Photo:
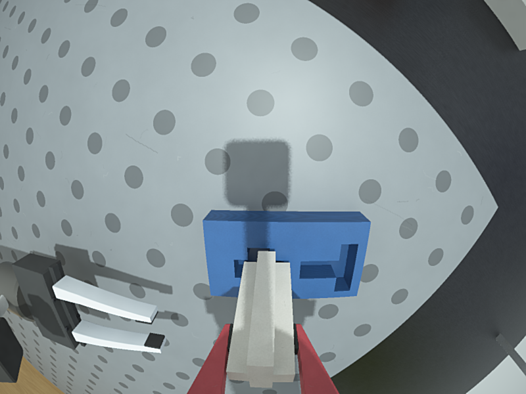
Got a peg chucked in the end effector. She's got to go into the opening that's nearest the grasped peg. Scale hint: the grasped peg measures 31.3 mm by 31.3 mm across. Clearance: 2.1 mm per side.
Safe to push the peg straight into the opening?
No. Tilt the peg's tail end 12° towards the camera, pivoting on its tip. Shift the peg 5.7 mm left and 4.0 mm away from the camera. Then guide it straight in.

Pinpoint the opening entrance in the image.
(258, 269)

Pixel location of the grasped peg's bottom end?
(266, 268)

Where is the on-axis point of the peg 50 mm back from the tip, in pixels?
(263, 328)

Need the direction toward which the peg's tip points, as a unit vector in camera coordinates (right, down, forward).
[0.05, -0.44, 0.90]

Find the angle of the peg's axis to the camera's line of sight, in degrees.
43°

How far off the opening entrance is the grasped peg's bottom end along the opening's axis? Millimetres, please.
3.6 mm

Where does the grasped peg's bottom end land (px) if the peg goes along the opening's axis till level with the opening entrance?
(267, 265)

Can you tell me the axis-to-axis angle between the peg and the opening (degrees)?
12°
